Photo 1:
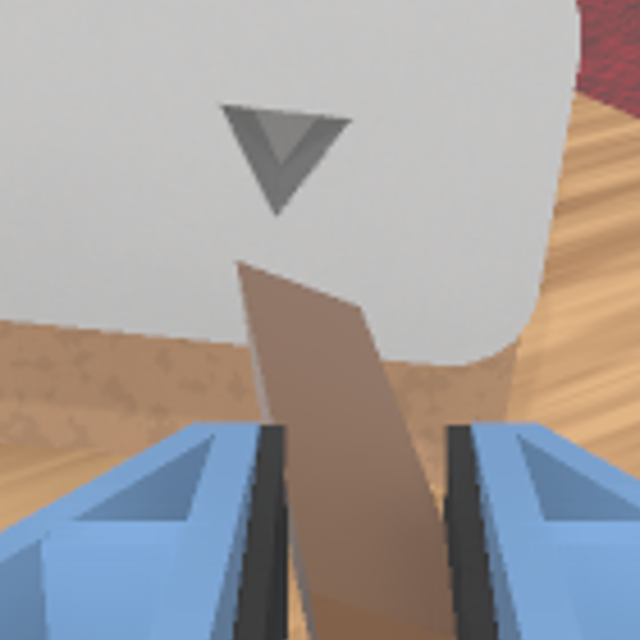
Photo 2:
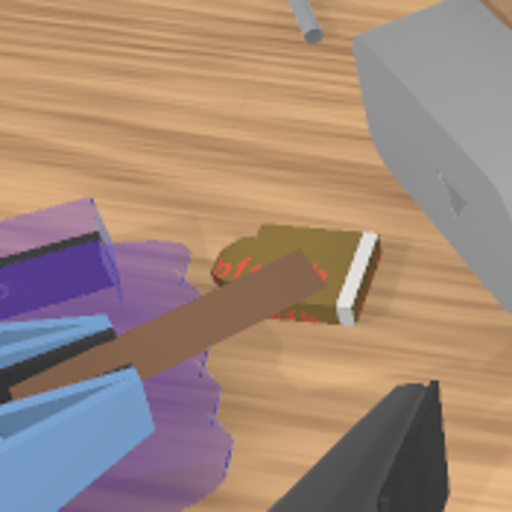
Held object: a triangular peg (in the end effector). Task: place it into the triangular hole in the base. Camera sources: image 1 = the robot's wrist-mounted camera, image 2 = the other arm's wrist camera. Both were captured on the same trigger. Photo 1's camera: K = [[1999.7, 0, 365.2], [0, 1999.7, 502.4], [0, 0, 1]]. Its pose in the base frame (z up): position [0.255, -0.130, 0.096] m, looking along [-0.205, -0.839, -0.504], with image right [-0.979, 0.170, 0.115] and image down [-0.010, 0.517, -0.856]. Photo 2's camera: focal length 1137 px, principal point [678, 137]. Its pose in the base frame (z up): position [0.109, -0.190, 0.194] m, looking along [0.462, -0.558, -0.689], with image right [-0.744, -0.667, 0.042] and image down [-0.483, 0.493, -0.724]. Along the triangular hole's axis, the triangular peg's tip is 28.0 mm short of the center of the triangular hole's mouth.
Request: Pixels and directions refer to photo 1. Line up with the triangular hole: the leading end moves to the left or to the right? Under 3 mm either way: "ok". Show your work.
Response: Leading end at [284, 318], triangular hole at [282, 149]
Gap along the axis ≈ 28.0 mm
Pushed straight in, it lands at [296, 161]
Its miss has a component of 15.9 px to the right
Scale that way ≈ 13.12 px/mm
Offset = 15.9 / 13.12 = 1.2 mm
Answer: ok

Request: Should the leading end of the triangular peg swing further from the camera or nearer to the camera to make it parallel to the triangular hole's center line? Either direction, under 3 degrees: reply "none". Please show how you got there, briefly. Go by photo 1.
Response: Leading end at [284, 318]
30 mm back along its center line: [336, 510]
If it were straight, that would be at [263, 567]
The difference has a component of 59.3 px nearer to the camera
At about 16.66 px/mm, that's 59.3 / 16.66 = 3.6 mm
Its back end leans asin(3.6 / 30) = 7° that way, so its leading end points further from the camera
Answer: Nearer

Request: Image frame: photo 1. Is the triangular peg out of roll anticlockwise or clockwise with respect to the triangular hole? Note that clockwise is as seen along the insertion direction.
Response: Clockwise

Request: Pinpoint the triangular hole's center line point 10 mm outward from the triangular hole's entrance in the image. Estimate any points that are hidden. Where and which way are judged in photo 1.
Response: [277, 198]

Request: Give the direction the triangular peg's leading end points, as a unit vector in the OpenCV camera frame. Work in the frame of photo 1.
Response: [-0.13, -0.41, 0.90]

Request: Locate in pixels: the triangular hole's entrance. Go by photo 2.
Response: [452, 196]

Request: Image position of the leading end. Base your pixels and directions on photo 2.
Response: [312, 274]

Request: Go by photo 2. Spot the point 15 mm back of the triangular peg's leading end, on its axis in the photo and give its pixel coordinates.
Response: [229, 316]

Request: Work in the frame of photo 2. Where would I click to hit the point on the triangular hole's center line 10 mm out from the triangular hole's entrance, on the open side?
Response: [403, 220]

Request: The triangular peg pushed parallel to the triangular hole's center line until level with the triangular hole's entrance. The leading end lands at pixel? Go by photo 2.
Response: [456, 204]
